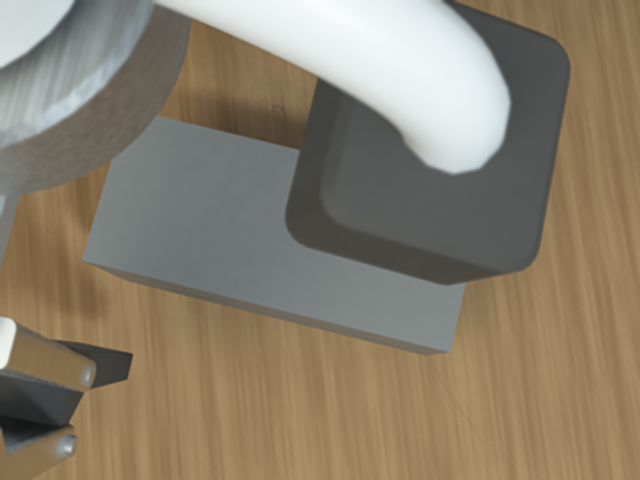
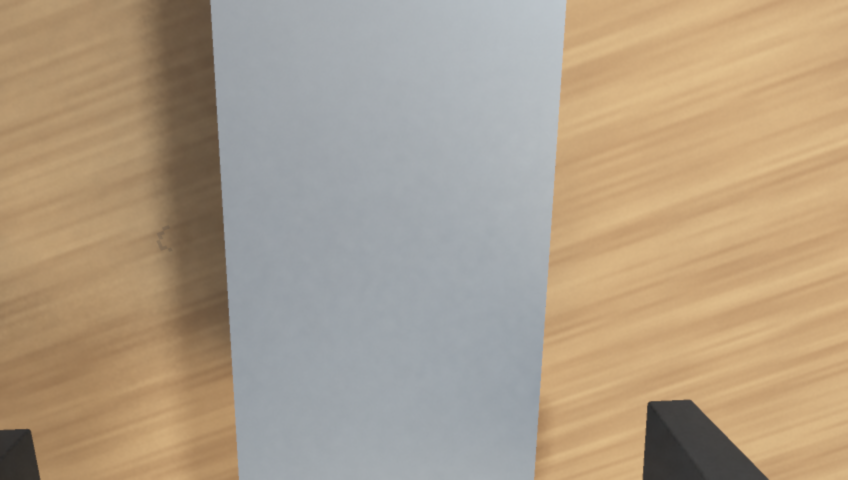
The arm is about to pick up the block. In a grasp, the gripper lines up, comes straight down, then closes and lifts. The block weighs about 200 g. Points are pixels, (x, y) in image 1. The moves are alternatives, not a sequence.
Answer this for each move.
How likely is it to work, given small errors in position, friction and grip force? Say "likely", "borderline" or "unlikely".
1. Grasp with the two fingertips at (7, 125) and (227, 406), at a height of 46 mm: unlikely
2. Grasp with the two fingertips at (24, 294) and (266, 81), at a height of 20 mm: unlikely
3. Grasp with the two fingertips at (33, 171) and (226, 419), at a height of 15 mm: unlikely
